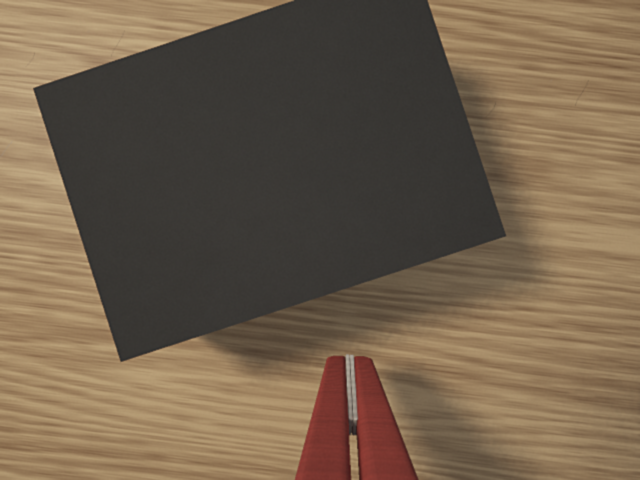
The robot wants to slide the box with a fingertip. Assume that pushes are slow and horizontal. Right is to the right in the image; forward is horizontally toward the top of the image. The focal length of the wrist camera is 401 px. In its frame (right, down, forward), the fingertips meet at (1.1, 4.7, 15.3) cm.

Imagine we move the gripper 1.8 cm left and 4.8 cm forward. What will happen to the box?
It slides along with almost no turn.

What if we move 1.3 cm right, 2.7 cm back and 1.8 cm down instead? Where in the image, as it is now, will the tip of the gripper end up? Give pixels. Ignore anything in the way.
(377, 413)

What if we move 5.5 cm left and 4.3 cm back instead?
(204, 474)

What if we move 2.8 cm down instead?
(345, 343)

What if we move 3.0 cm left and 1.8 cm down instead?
(275, 349)

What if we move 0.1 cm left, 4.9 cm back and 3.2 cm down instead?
(342, 447)

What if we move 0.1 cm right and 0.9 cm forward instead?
(352, 337)
